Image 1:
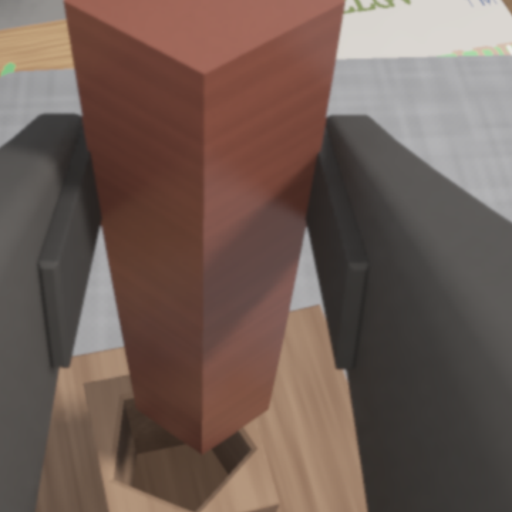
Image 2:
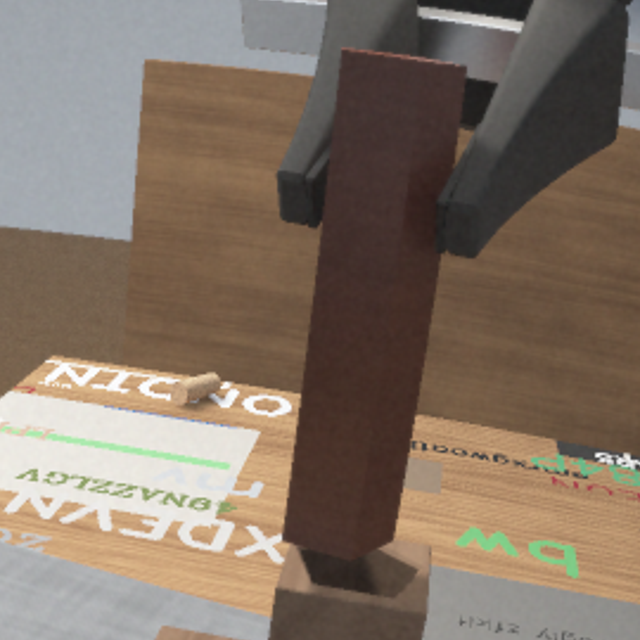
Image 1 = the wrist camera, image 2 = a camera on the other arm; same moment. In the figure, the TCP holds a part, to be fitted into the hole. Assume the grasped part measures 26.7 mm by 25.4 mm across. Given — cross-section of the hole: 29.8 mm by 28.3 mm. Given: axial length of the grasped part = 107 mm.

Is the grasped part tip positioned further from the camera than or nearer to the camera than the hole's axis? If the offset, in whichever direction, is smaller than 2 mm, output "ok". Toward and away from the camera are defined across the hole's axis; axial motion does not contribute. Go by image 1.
Further

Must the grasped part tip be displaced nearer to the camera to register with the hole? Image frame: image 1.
Yes

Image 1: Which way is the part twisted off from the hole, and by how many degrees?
Clockwise, 14°

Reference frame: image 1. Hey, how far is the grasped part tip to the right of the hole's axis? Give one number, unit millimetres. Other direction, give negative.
5.5

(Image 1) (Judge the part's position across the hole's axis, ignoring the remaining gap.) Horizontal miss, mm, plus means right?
5.5 mm
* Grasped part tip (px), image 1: (202, 390)
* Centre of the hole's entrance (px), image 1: (177, 442)
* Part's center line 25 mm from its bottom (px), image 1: (202, 338)
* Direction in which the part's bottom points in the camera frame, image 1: [0.01, 0.65, 0.76]
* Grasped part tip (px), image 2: (333, 532)
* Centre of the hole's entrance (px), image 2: (358, 564)
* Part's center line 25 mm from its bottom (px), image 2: (348, 430)
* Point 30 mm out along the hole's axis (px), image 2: (377, 447)
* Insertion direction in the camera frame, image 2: [-0.08, 0.89, 0.46]
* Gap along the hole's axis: 10.4 mm
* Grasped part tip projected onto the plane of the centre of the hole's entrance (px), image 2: (326, 572)
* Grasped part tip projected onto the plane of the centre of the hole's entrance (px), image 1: (202, 407)

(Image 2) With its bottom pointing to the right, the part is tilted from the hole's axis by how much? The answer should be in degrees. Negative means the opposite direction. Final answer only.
0

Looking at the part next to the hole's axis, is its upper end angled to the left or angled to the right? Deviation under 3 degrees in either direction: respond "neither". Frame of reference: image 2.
neither
